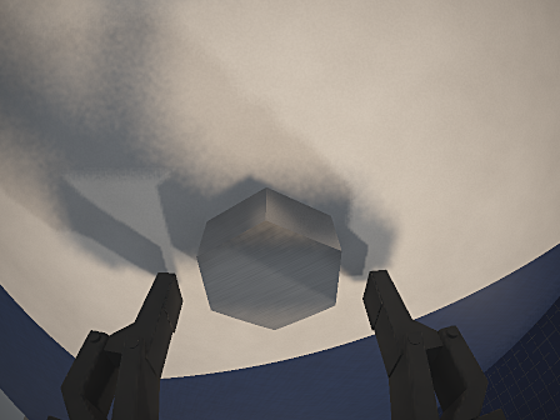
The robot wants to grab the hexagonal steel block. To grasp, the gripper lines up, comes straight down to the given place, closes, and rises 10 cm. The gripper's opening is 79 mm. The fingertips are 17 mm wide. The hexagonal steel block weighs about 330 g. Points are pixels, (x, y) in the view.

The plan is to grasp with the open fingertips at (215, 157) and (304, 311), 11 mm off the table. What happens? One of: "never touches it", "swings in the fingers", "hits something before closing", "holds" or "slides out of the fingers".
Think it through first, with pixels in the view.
Way in: clear.
The fingers overlap it by 11 mm from their tips.
Width at the pads: 49 mm
Once gripped, the pads press on it about 5° from head-on.
Weight: about 330 g
Center of mass: (270, 264), 2 mm horizontally from the middle of where it's gripped
The pads can hold that.
Answer: holds
